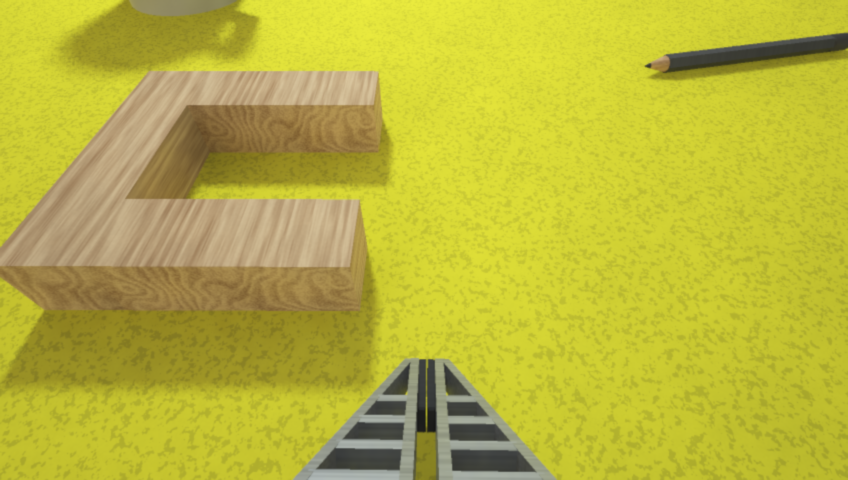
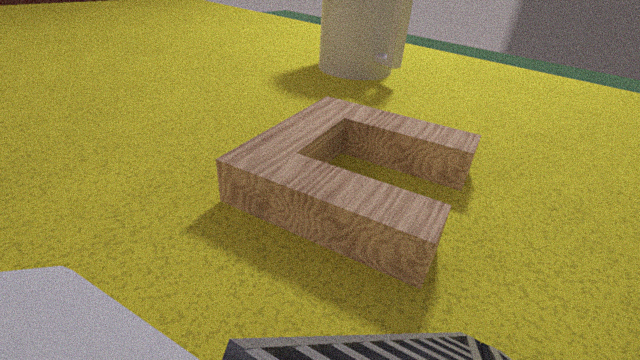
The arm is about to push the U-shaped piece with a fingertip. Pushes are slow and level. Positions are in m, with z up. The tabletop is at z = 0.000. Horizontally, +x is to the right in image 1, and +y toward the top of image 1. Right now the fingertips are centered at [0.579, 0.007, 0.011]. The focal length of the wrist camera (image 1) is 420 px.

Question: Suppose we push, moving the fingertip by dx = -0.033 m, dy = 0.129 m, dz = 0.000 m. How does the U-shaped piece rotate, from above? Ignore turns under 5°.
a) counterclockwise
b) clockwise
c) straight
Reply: a

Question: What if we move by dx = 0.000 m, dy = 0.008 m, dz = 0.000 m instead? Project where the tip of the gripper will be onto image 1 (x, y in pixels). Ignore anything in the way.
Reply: [426, 342]

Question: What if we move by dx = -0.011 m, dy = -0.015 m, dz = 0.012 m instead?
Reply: [378, 412]

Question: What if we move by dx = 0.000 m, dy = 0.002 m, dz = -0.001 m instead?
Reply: [426, 363]

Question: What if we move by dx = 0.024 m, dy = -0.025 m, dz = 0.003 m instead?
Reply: [532, 466]
